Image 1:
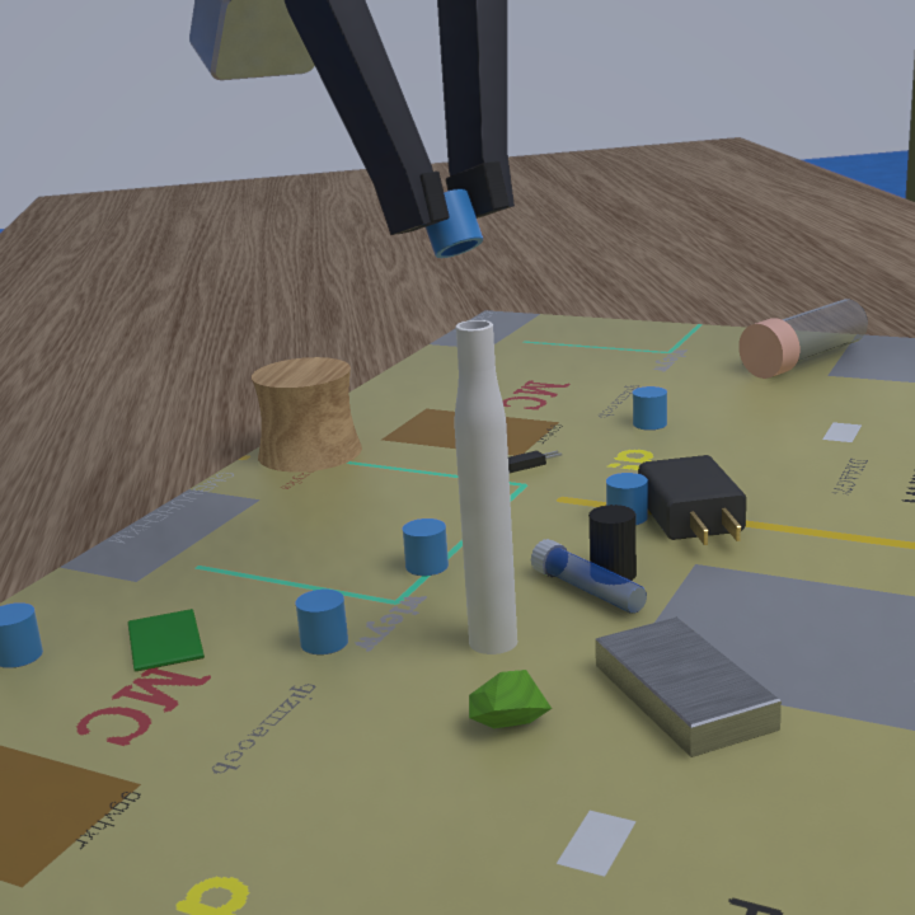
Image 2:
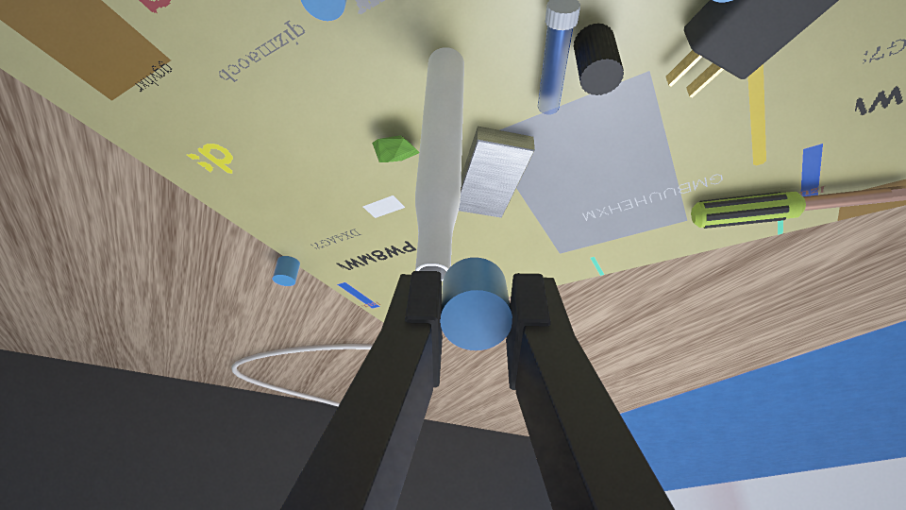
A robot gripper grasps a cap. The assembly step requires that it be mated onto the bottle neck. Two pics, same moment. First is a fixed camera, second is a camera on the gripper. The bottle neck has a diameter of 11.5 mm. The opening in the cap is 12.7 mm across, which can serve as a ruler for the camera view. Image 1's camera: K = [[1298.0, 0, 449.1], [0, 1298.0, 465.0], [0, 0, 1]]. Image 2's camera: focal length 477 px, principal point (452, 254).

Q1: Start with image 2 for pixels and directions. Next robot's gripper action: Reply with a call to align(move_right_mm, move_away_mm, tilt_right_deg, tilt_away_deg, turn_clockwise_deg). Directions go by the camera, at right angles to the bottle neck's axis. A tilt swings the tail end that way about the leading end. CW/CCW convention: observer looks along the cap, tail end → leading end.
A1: align(-12.1, 24.9, 0, 30, 0)
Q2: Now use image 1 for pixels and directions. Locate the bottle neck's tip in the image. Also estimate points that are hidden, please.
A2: (474, 324)
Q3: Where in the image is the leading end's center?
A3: (459, 248)
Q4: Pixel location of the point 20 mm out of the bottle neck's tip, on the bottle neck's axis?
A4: (470, 261)
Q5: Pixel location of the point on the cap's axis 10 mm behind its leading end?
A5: (449, 219)
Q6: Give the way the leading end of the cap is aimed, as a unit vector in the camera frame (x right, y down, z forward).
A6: [0.32, 0.94, -0.09]
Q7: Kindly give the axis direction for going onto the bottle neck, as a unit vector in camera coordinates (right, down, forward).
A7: [0.07, 0.93, 0.37]
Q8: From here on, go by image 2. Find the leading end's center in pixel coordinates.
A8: (474, 285)
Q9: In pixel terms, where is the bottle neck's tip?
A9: (432, 273)
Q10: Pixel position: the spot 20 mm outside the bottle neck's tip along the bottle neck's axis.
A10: (429, 330)
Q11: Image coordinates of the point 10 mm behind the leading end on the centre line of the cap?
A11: (475, 305)
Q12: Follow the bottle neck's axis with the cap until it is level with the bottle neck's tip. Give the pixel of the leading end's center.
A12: (474, 229)
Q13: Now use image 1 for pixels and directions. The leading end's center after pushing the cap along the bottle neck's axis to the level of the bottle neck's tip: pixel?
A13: (462, 303)
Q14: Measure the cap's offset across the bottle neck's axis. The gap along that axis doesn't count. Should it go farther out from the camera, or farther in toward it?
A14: Farther in toward the camera, 27.5 mm.
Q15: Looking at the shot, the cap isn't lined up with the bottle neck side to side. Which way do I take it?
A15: Right
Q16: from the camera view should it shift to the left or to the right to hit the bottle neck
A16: to the right
